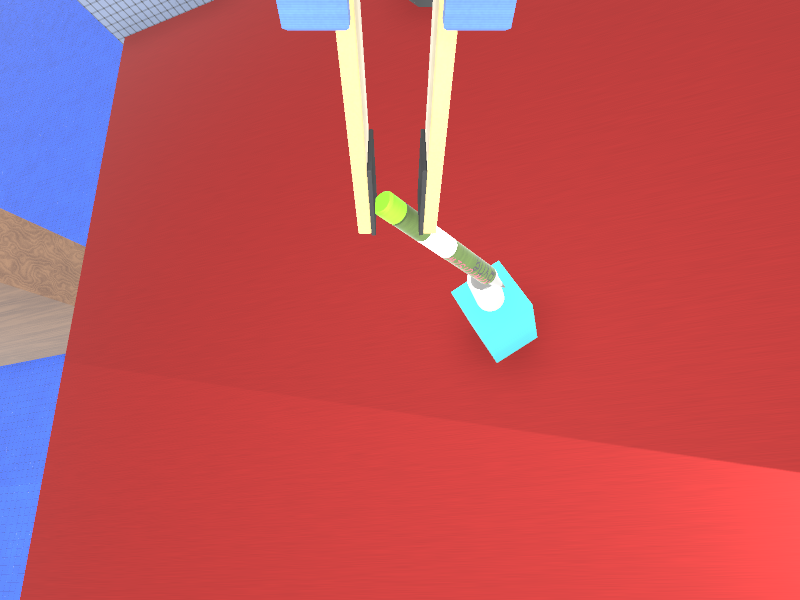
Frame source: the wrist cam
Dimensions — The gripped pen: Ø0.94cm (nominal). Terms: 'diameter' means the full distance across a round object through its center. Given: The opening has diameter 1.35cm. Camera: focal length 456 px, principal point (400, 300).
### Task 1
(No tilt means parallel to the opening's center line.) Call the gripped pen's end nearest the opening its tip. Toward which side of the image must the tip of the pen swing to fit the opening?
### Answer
Left
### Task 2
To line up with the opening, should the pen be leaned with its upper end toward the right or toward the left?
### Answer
Its upper end should be leaned toward the right.
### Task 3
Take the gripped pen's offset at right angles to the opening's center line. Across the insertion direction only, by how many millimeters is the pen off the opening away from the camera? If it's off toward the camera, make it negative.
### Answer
-15.0 mm
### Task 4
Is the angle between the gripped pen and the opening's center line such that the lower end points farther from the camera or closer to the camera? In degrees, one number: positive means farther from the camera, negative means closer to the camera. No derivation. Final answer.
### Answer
-6
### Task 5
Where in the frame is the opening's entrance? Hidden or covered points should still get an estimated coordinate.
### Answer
(482, 278)
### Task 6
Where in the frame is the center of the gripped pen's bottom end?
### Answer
(504, 287)
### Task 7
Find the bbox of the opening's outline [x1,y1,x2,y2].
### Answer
[470, 267, 494, 289]
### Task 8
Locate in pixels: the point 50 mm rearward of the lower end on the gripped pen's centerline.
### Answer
(452, 251)
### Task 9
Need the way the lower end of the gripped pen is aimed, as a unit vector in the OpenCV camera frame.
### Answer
[0.61, 0.29, 0.74]
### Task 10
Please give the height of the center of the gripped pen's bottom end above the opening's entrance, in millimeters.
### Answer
15.7 mm
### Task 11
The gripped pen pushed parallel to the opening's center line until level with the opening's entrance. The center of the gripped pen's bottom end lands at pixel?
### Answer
(507, 296)
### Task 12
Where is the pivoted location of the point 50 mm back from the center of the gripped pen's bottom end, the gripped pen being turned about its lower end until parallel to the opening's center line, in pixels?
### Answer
(491, 245)
